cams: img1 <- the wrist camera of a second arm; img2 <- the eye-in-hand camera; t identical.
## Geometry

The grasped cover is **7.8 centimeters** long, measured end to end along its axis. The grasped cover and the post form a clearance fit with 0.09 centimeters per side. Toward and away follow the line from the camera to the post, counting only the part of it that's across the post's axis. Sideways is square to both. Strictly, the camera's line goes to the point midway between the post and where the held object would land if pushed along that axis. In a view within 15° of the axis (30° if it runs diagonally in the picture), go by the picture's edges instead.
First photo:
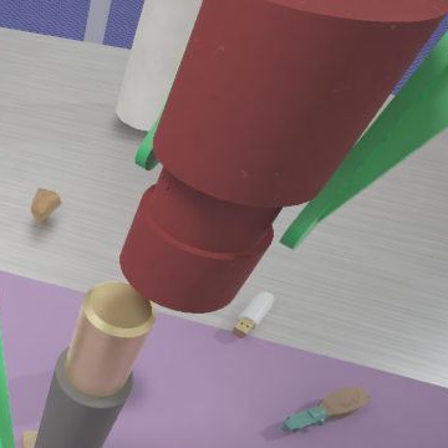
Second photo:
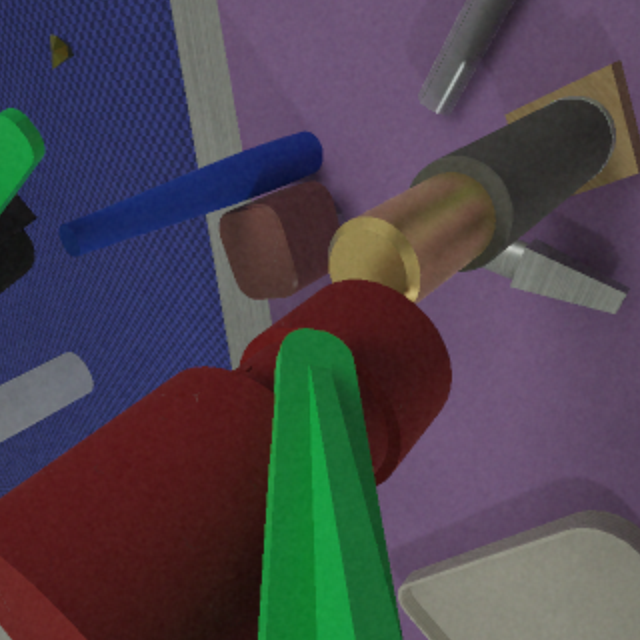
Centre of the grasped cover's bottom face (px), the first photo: (177, 270)
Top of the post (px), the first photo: (120, 304)
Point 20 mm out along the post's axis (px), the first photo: (137, 261)
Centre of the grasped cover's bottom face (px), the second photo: (370, 359)
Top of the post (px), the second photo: (366, 274)
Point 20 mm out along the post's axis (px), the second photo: (311, 309)
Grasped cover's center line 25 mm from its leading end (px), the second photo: (302, 425)
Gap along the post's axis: 12.8 mm
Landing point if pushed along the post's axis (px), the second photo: (401, 333)
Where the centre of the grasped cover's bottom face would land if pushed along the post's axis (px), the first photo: (164, 297)
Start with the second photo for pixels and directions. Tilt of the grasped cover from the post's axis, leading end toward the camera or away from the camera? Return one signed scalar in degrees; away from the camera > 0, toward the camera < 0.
+1
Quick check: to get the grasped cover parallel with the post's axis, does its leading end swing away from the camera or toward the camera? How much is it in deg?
1° toward
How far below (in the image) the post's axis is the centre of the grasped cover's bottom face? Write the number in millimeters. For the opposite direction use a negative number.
+15.0
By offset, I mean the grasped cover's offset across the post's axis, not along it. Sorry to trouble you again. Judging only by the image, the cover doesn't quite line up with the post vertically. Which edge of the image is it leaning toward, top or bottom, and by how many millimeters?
Bottom, 15.0 mm
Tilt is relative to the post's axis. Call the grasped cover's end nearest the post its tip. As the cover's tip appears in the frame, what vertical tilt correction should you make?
Tip tilted down
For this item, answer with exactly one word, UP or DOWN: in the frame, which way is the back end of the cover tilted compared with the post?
DOWN
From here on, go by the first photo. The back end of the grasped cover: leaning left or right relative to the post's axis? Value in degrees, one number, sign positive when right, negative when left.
+1
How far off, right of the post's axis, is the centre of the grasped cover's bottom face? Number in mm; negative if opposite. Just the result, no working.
+11.4
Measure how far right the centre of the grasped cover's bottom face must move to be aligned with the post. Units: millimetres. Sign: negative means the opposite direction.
-11.4
